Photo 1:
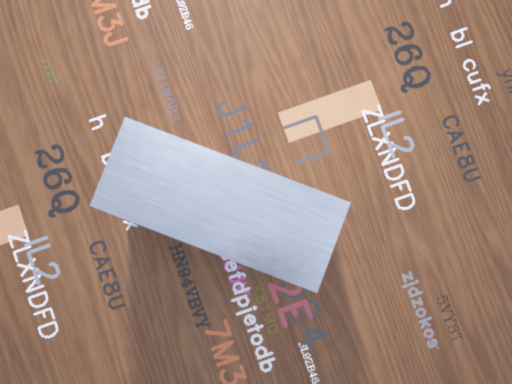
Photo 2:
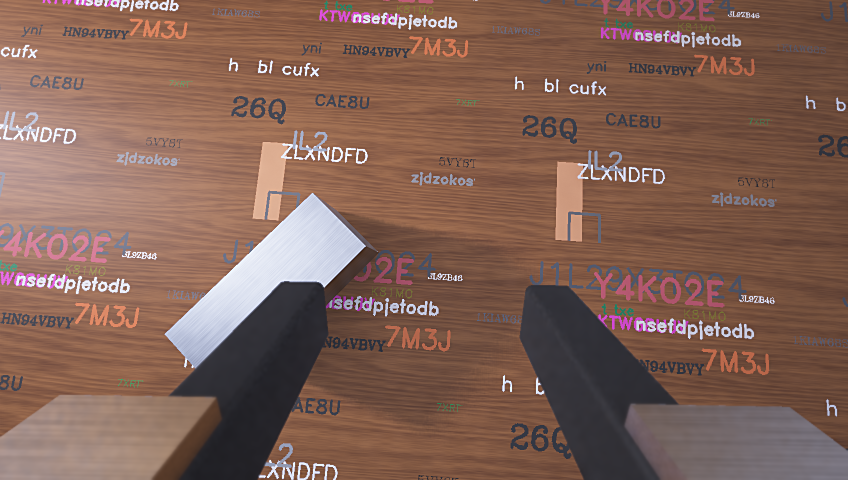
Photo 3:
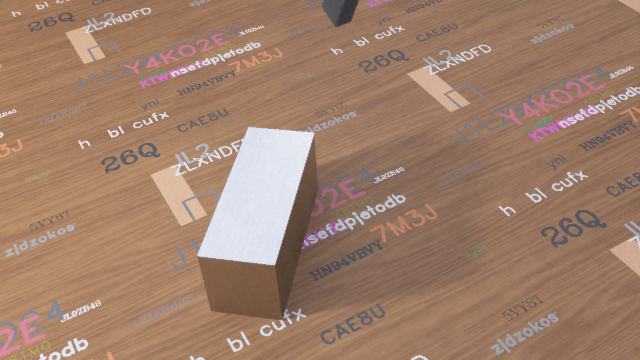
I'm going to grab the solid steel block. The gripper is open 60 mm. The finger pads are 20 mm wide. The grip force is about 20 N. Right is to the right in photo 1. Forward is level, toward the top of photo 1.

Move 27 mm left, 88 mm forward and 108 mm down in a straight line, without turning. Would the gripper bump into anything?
No
